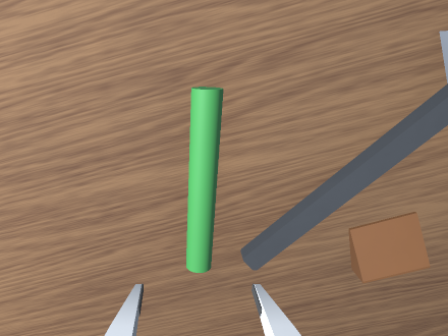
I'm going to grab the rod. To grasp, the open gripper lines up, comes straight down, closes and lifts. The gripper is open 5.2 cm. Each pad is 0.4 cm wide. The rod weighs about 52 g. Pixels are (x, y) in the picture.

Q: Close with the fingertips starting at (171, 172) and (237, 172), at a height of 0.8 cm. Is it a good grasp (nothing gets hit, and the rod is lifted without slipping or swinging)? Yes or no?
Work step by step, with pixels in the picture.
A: Way in: clear.
The fingers overlap it by 1.4 cm from their tips.
Width at the pads: 2.1 cm
Once gripped, the pads press on it head-on.
Weight: about 52 g
Center of mass: (202, 188), 1.2 cm horizontally from the middle of where it's gripped
The pads can hold that.
Answer: Yes
